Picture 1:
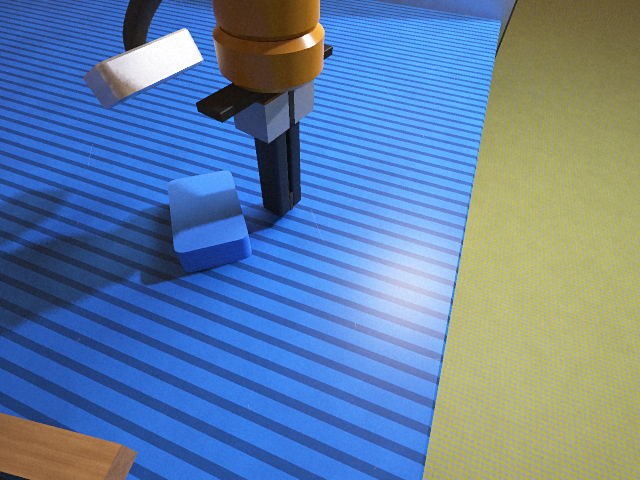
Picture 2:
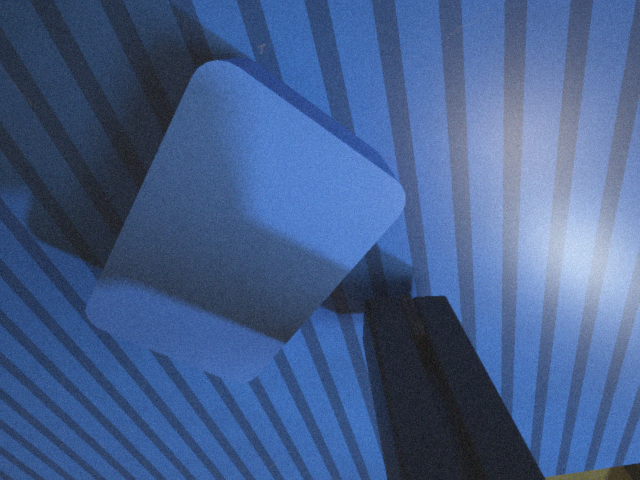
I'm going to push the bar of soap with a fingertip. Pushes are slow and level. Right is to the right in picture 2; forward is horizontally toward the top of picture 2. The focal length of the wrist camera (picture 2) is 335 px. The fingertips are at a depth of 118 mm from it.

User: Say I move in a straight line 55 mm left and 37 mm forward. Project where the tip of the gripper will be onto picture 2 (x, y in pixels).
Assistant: (231, 226)

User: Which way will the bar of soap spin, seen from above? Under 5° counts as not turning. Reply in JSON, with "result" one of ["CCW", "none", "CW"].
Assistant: {"result": "none"}

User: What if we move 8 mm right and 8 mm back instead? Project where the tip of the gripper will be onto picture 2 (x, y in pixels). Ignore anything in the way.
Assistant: (421, 333)
